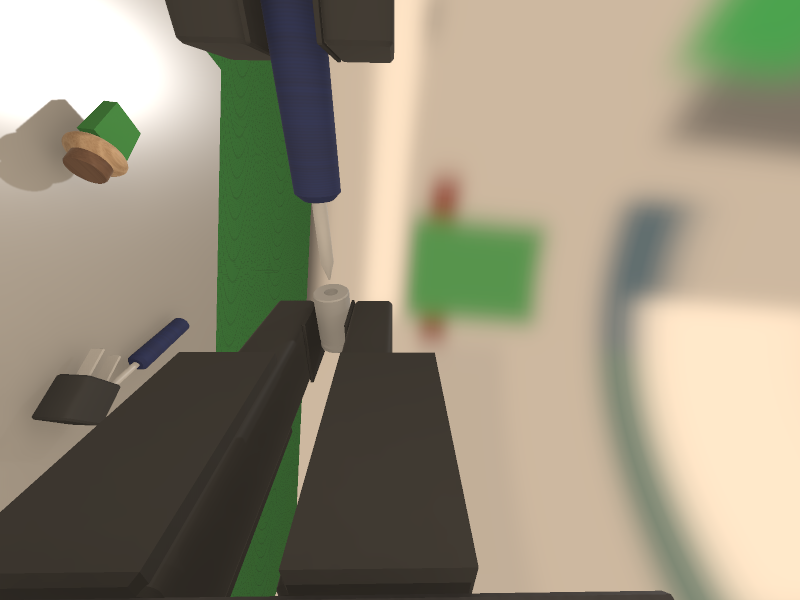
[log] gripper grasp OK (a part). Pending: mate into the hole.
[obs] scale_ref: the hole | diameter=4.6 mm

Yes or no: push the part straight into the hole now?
Yes. It's lined up and straight, so guide it straight in.
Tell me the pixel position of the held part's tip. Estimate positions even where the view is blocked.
(329, 279)
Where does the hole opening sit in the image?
(331, 291)
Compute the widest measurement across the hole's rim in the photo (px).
14 px
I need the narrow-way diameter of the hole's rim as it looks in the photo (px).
7 px
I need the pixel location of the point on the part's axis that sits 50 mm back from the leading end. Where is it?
(305, 96)
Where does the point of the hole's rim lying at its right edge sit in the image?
(337, 291)
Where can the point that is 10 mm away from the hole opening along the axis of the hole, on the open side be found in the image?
(327, 265)
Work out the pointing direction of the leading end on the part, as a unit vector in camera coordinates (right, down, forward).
[-0.01, 0.84, 0.54]
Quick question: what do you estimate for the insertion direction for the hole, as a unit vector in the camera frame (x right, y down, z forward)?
[-0.01, 0.84, 0.54]
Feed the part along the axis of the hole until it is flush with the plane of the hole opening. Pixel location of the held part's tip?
(331, 291)
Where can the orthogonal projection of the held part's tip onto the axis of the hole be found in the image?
(329, 279)
